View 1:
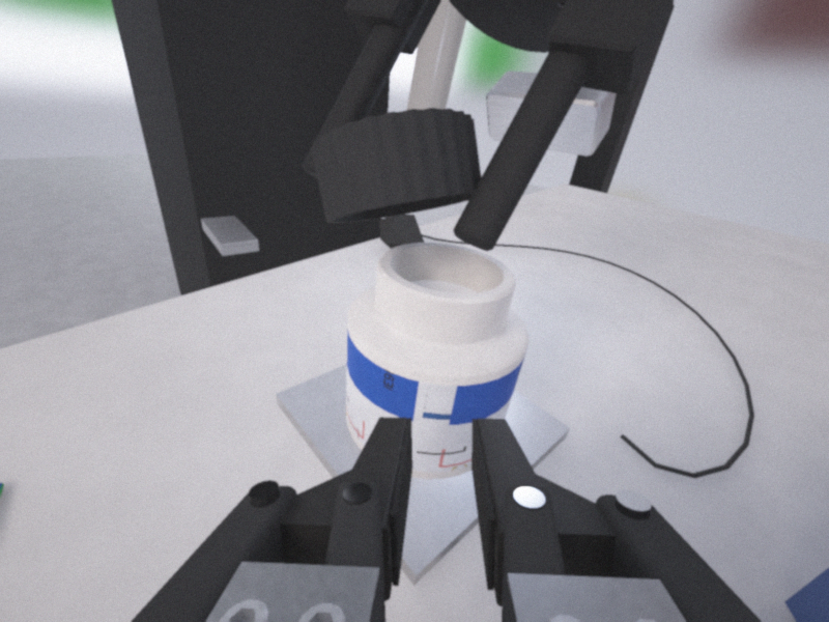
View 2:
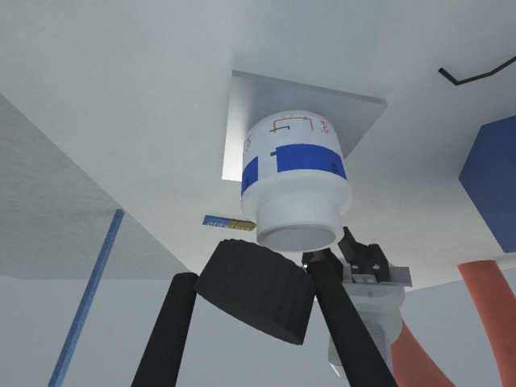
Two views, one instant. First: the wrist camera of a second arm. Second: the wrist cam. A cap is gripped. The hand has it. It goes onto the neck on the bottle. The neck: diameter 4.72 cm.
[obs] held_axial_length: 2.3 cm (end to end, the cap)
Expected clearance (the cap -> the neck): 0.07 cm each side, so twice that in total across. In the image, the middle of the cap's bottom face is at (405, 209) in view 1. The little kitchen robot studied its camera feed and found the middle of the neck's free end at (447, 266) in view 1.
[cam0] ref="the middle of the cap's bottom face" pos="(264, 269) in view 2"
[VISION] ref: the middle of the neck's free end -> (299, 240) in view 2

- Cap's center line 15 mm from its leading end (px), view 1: (397, 164)
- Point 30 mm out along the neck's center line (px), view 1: (461, 175)
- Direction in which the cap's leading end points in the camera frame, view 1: [0.17, 0.97, 0.19]
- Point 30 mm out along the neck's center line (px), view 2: (306, 301)
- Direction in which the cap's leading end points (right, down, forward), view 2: [0.40, -0.72, 0.57]
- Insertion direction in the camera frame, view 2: [-0.01, -0.85, 0.53]
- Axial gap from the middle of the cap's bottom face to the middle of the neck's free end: 14.7 mm
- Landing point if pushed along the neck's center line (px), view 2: (263, 241)
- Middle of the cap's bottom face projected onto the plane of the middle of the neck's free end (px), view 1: (401, 249)
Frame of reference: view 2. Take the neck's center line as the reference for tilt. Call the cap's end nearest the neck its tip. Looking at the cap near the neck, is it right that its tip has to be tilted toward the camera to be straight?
Yes
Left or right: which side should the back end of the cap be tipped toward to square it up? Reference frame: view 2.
Right
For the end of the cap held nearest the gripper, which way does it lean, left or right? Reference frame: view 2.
left
